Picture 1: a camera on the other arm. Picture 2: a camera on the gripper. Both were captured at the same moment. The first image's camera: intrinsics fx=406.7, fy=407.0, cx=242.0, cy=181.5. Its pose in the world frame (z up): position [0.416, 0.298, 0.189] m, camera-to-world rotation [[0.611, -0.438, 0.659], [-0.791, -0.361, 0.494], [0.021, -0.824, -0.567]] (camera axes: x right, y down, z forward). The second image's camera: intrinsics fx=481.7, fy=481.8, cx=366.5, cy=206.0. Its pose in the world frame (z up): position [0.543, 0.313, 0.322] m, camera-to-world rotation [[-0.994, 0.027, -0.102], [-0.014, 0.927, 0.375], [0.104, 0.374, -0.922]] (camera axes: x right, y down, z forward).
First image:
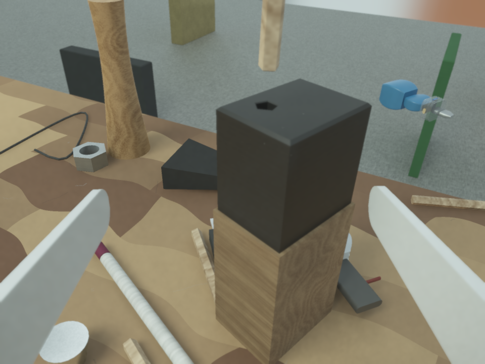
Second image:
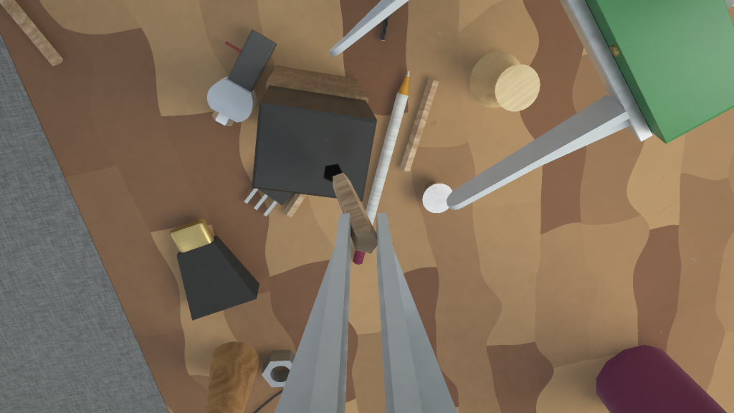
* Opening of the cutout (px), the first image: (266, 105)
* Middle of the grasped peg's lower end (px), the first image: (268, 68)
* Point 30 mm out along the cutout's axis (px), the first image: (271, 22)
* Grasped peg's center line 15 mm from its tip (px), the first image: (272, 24)
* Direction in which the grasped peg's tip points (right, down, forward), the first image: [-0.04, 0.77, 0.64]
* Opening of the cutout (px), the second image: (332, 173)
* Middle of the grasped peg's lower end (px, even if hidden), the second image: (340, 181)
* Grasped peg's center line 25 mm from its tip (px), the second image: (348, 199)
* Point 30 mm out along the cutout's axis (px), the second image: (336, 198)
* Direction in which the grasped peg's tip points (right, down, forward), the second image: [-0.16, -0.31, 0.94]
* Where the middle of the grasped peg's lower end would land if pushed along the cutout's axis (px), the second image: (338, 169)
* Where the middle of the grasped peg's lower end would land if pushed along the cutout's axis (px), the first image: (266, 108)
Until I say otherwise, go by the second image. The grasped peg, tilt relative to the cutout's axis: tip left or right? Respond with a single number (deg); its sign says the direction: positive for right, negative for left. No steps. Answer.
-4
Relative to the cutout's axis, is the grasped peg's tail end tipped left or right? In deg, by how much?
4° right
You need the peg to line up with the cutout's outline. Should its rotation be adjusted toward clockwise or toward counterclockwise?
It should be adjusted toward clockwise.
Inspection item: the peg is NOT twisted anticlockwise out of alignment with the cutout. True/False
False
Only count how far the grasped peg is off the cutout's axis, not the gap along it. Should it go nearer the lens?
No
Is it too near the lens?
Yes
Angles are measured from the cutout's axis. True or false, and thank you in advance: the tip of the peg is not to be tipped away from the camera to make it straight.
True
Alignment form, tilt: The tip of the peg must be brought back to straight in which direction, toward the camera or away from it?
The tip must be brought back 3° toward the camera.
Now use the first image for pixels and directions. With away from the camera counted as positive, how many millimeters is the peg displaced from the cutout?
-3.0 mm
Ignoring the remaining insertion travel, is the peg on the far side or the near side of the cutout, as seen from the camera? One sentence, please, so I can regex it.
It is on the near side.
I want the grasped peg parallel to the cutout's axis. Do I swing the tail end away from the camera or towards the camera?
Away
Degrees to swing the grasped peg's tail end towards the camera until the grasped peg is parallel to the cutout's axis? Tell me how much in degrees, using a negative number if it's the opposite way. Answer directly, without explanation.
-5
